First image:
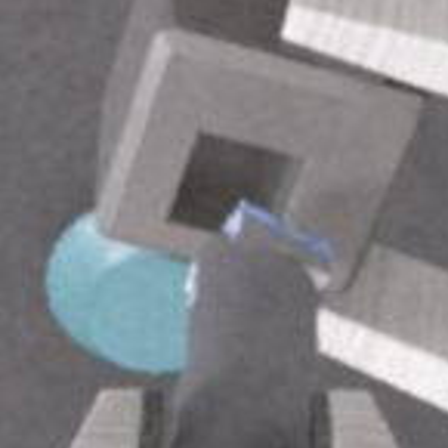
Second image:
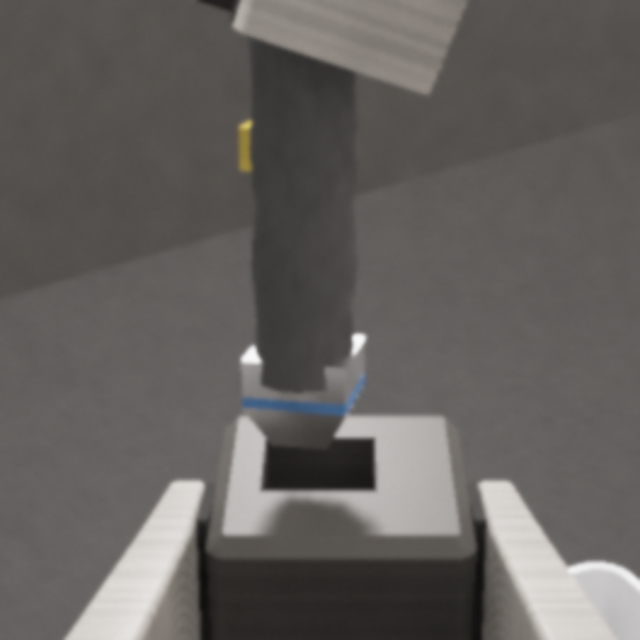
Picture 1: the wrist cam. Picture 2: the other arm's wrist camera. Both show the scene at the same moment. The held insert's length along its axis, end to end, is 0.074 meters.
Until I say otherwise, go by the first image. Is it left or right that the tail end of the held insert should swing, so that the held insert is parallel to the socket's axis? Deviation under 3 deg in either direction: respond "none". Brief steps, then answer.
Leading end at [264, 236]
30 mm back along its center line: [249, 374]
If it were straight, that would be at [271, 382]
The difference has a component of 21.6 px left
At about 8.31 px/mm, that's 21.6 / 8.31 = 2.6 mm
Its tail end leans asin(2.6 / 30) = 5° that way, so its leading end points right
=> right

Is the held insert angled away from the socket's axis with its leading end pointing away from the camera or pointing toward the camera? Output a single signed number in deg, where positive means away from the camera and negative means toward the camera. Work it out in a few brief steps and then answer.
Leading end at [264, 236]
30 mm back along its center line: [249, 374]
If it were straight, that would be at [271, 382]
The difference has a component of 7.6 px toward the camera
At about 6.36 px/mm, that's 7.6 / 6.36 = 1.2 mm
Its tail end leans asin(1.2 / 30) = 2° that way, so its leading end points away from the camera
=> +2

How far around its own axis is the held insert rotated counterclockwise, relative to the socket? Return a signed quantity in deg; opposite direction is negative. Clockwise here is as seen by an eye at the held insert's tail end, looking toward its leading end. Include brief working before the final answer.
Across its leading end, its midline runs from [240, 224] to [288, 249]
Matched to the socket, that would run from [238, 228] to [290, 244]
So it's rolled about 12° clockwise
=> -12

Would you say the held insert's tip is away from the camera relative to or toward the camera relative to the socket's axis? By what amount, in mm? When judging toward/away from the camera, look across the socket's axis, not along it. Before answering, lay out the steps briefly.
The first image: leading end at [264, 236], socket at [236, 191]
The second image: leading end at [305, 437], socket at [319, 463]
Let g be the gap along the axis, d the offset away from the first image's camera, and s the offset to the right in the first image
s ≈ 3.5 mm
In the first image it looks 6.1 mm out along the axis: 0.56 g + 0.83 d - 0.01 s = 6.1
In the second image it looks 3.5 mm out along the axis: 0.88 g - 0.15 d - 0.45 s = 3.5
Solving: g = 6.3 mm, d = 3.1 mm
=> 3.1 mm away

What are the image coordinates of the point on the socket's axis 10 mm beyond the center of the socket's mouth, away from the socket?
[237, 235]

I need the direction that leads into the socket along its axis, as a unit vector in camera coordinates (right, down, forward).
[-0.02, -0.64, 0.77]

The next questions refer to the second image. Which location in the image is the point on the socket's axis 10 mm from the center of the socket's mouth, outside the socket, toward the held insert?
[318, 397]

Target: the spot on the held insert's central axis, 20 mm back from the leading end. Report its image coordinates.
[304, 290]

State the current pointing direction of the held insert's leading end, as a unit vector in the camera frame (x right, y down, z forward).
[-0.01, 0.91, 0.41]

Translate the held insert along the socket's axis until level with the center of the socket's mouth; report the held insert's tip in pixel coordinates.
[306, 478]

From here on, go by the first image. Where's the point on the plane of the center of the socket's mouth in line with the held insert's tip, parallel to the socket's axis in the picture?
[262, 209]

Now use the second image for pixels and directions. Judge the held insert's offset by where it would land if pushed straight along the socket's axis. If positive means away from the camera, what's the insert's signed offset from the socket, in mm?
-4.3 mm

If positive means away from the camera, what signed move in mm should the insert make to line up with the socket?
+4.3 mm
